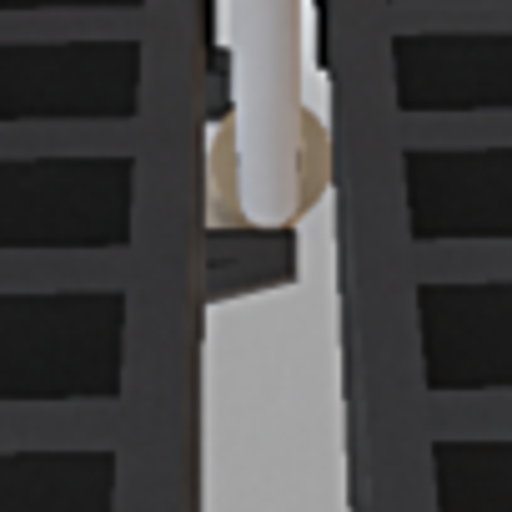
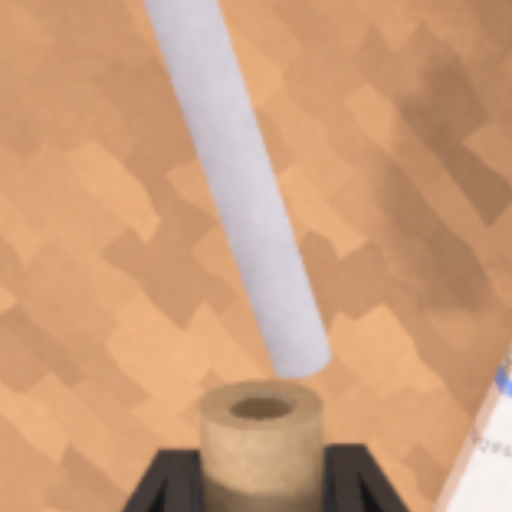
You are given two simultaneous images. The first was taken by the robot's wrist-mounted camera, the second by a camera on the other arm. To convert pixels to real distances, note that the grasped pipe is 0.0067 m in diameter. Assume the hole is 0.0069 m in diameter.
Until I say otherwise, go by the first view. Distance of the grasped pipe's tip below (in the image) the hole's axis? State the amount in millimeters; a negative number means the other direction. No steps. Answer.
4.8

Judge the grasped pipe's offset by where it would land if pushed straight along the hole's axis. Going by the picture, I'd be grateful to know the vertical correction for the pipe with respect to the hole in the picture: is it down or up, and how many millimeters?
Up, 4.8 mm

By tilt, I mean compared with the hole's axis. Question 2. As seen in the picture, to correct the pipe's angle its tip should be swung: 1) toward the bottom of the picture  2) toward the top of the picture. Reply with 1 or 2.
2

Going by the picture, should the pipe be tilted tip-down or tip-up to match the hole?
tip-up

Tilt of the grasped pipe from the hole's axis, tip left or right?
right

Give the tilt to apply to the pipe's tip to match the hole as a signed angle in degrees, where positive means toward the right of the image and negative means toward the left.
-5°
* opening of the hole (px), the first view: x=272, y=158
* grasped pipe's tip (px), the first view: x=269, y=197
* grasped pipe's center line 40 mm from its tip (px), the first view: x=266, y=34
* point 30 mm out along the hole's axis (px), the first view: x=295, y=121
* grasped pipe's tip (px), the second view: x=303, y=362
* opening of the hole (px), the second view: x=260, y=404
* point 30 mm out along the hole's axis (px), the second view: x=253, y=139
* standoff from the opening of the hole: 5.4 mm
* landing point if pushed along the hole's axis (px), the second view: x=303, y=406
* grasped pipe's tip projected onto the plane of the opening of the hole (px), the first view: x=265, y=202

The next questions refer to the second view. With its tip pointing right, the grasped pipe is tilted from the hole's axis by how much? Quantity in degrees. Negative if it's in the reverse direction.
16

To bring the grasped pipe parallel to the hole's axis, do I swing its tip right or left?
left

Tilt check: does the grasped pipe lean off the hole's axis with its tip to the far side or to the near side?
far side

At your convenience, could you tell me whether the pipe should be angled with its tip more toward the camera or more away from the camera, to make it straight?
Toward
